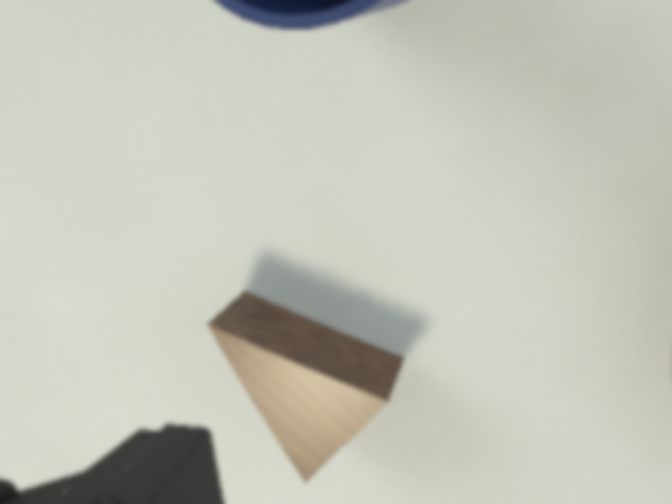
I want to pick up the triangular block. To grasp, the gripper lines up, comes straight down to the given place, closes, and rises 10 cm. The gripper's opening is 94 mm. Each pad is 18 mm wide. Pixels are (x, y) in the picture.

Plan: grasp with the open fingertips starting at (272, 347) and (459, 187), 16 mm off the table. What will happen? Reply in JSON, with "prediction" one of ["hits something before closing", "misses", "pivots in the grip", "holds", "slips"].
{"prediction": "hits something before closing"}
